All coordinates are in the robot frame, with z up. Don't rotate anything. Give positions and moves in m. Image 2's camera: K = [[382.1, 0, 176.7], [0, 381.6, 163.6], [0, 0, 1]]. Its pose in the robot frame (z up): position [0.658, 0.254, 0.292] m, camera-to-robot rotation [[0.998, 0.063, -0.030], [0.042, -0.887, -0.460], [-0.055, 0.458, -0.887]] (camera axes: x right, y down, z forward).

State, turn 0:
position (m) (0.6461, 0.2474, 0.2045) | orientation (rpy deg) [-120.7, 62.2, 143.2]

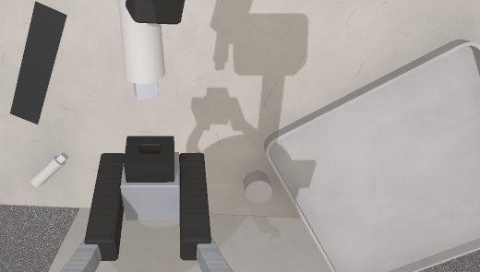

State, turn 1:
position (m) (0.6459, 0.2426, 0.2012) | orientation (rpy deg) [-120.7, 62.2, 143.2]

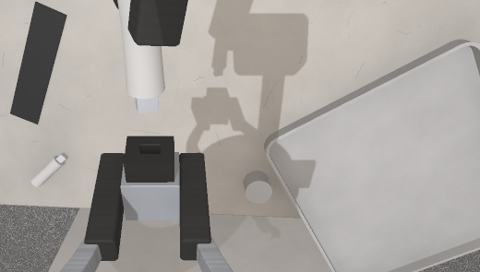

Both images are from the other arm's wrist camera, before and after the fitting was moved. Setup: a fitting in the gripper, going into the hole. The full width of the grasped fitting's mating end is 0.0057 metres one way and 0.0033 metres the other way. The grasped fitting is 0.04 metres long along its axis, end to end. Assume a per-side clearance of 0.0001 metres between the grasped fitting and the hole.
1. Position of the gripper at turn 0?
(0.6461, 0.2474, 0.2045)
